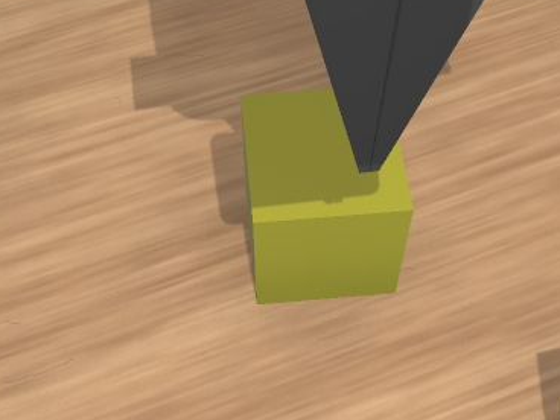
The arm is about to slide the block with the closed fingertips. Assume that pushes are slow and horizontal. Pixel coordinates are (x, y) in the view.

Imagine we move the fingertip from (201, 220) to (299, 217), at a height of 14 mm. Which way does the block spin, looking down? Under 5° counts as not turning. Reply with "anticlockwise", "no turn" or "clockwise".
no turn
